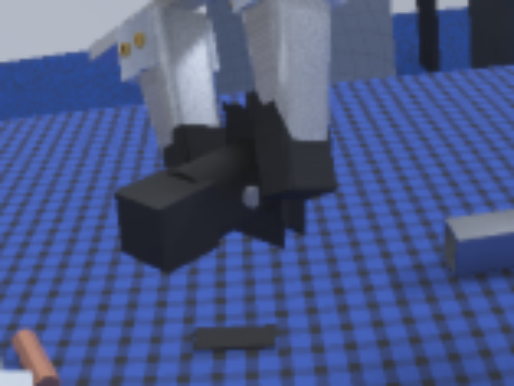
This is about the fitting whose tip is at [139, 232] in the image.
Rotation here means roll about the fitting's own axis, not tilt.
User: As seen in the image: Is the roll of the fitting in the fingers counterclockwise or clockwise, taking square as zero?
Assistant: clockwise

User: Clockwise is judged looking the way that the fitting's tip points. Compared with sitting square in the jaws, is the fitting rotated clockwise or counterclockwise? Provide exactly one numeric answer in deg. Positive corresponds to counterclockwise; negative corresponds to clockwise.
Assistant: 26

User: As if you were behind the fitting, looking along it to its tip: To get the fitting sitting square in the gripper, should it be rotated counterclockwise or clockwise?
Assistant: clockwise

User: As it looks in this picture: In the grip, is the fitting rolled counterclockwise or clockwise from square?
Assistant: clockwise
